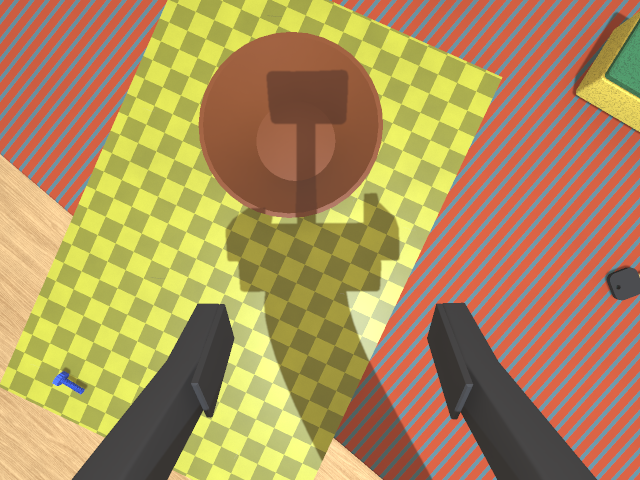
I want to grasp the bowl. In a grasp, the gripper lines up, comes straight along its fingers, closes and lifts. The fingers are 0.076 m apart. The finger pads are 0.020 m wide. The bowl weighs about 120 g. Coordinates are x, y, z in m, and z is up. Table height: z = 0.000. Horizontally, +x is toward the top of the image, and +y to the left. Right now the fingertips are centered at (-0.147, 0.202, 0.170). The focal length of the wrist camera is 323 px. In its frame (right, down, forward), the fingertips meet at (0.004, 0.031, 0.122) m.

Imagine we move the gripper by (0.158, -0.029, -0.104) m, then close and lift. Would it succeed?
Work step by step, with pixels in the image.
Open fingertips: (316, 55) and (426, 52)
Their height above the table: 0.066 m
Way in: clear.
Between the pads: nothing. They close 0.018 m short of it.
Answer: No
